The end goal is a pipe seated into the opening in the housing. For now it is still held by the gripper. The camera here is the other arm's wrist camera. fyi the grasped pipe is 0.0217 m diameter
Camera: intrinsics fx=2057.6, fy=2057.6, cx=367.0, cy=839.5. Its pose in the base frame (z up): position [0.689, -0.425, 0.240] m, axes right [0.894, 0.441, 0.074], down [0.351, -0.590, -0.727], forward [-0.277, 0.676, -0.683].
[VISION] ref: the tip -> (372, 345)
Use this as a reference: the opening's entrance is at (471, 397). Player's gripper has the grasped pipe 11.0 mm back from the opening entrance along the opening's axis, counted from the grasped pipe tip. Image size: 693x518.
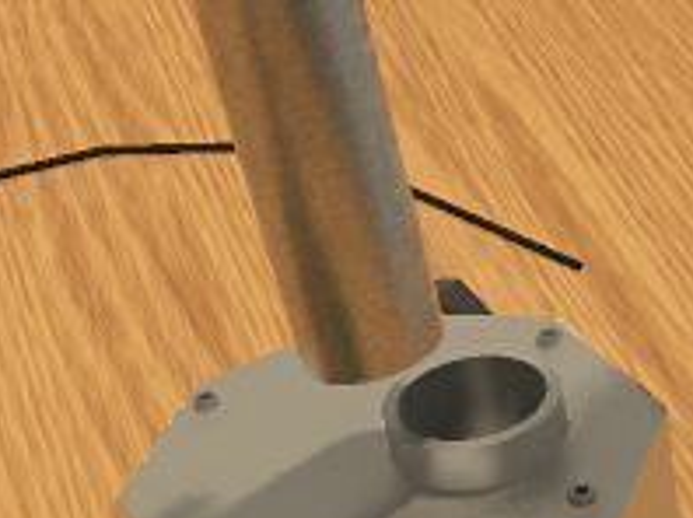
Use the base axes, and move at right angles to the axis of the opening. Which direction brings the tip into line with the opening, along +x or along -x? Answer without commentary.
+x
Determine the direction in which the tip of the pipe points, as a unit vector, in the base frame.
[0.30, 0.11, -0.95]
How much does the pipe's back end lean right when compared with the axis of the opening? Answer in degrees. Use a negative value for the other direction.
-4
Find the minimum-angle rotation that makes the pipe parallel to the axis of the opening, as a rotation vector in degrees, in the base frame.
[1, 5, 1]
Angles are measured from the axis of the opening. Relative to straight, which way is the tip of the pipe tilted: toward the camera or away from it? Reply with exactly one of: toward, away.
toward
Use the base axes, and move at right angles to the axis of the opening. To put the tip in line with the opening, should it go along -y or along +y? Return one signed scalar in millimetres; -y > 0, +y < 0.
-5.2
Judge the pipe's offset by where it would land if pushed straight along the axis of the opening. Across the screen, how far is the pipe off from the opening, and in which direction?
12.8 mm to the left
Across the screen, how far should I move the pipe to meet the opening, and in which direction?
12.8 mm to the right
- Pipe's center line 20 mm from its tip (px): (337, 218)
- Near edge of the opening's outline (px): (480, 438)
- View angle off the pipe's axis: 63 degrees
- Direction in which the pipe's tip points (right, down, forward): [0.25, 0.73, 0.64]
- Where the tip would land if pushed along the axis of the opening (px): (385, 409)
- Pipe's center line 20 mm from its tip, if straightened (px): (346, 219)
